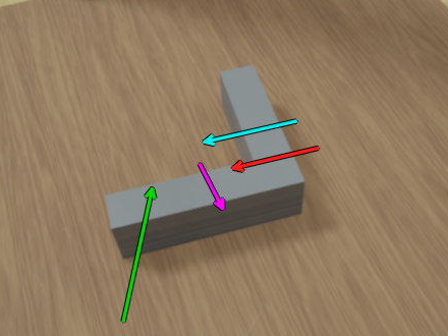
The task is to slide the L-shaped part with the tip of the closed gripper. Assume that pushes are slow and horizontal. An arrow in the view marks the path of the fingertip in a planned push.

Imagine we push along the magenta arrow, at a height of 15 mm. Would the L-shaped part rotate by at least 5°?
Yes.
